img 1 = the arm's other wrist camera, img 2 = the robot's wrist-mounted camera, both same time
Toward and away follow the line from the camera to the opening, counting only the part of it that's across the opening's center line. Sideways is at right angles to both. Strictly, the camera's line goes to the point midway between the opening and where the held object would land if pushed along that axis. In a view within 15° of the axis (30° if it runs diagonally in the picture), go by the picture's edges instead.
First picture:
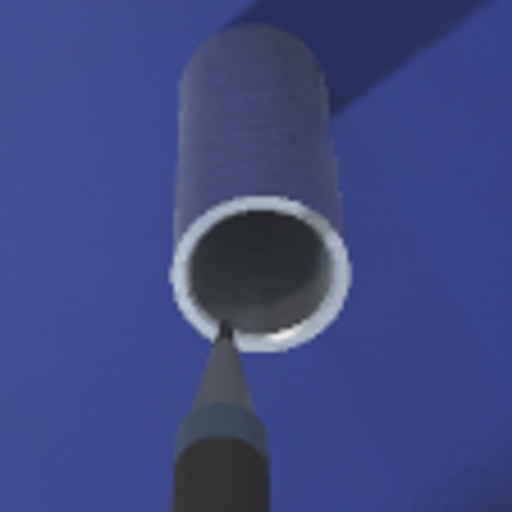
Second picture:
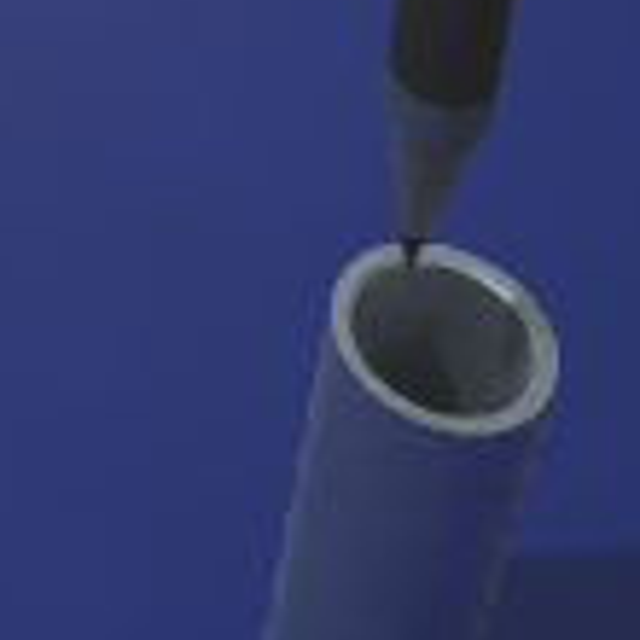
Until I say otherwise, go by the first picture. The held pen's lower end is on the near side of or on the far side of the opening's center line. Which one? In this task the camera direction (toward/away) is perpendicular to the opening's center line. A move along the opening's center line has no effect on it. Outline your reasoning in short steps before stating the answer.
The first picture: leading end at (225, 322), opening at (260, 275)
The second picture: leading end at (409, 262), opening at (443, 334)
Let g be the gap along the axis, d the offset away from the first picture's camera, and s the offset to the right in the first picture
s ≈ -3.5 mm
In the first picture it looks 4.2 mm out along the axis: 0.47 g + 0.88 d + 0.02 s = 4.2
In the second picture it looks 4.1 mm out along the axis: 0.62 g - 0.77 d - 0.11 s = 4.1
Solving: g = 7.2 mm, d = 1.0 mm
=> far side
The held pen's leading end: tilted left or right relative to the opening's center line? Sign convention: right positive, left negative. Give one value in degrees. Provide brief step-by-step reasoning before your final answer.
Leading end at (225, 322)
20 mm back along its center line: (221, 450)
If it were straight, that would be at (226, 440)
The difference has a component of 4.9 px left
At about 11.9 px/mm, that's 4.9 / 11.9 = 0.4 mm
Its rear end leans asin(0.4 / 20) = 1° that way, so its leading end points right
=> 1
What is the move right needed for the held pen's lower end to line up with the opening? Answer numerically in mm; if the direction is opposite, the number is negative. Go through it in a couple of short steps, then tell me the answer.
Leading end at (225, 322), opening at (260, 275)
Gap along the axis ≈ 7.2 mm
Pushed straight in, it lands at (225, 285)
Its miss has a component of 35.8 px left
Scale that way ≈ 10.35 px/mm
Offset = 35.8 / 10.35 = 3.5 mm
=> 3.5
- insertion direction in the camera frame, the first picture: [0.01, -0.45, 0.89]
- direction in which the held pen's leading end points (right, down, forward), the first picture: [0.03, -0.50, 0.87]
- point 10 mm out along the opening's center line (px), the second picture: (463, 251)
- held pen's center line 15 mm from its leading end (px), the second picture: (430, 137)
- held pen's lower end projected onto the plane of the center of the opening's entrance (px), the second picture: (396, 321)
